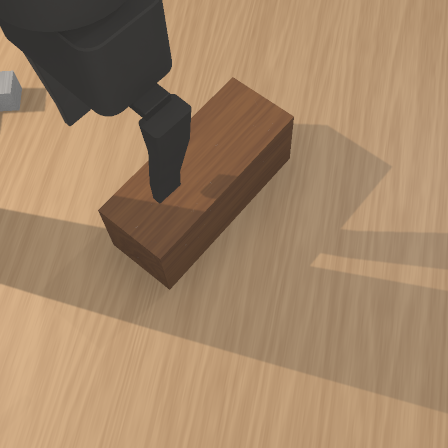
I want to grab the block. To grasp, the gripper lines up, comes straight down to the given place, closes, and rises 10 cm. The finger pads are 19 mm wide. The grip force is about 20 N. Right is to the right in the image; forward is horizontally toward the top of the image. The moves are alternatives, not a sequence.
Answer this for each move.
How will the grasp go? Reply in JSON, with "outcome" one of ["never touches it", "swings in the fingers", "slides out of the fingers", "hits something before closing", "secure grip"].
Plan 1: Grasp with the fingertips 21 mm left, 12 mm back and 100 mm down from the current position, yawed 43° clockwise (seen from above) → {"outcome": "slides out of the fingers"}
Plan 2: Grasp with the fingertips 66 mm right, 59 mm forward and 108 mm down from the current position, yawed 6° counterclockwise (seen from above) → {"outcome": "secure grip"}
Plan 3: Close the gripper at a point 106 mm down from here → {"outcome": "hits something before closing"}
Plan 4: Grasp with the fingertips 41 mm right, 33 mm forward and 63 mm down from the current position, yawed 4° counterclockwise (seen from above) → {"outcome": "never touches it"}
